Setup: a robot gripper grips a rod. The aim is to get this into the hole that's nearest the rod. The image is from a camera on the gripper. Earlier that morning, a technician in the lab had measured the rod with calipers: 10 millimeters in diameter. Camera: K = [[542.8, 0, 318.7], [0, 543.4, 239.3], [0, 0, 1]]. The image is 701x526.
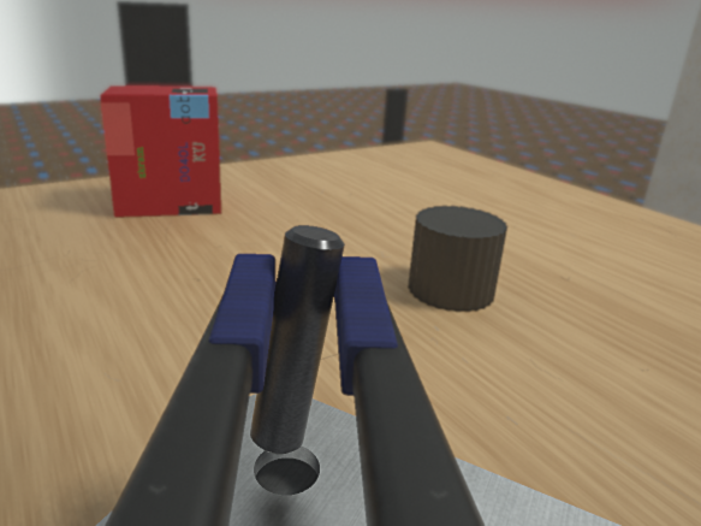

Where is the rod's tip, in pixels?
x=276, y=439
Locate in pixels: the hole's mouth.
x=287, y=468
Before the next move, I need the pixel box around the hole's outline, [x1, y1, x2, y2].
[253, 443, 319, 495]
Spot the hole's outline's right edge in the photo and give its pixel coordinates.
x=320, y=467
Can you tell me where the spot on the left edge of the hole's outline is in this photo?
x=253, y=468
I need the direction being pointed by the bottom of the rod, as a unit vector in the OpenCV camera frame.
[-0.18, 0.94, 0.28]
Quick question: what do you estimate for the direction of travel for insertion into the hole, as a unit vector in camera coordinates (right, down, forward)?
[-0.04, 0.92, 0.39]
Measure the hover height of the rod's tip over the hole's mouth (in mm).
8 mm
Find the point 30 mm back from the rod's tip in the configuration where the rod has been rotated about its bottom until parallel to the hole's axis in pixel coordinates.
x=277, y=295
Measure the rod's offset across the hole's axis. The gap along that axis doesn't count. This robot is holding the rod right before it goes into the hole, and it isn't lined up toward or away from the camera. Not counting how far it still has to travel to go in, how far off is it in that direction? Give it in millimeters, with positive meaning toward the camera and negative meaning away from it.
+1 mm
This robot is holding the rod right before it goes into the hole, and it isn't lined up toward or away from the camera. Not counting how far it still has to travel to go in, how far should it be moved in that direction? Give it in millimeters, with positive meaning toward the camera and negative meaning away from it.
-1 mm
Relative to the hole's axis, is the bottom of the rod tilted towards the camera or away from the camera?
Towards
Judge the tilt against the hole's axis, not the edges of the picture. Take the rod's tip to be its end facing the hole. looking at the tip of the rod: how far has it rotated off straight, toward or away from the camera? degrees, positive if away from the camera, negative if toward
-6.2°
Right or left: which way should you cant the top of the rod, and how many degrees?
Left, 8.9 degrees
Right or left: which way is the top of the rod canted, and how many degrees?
Right, 8.9 degrees
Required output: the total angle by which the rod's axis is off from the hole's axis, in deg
10.8°
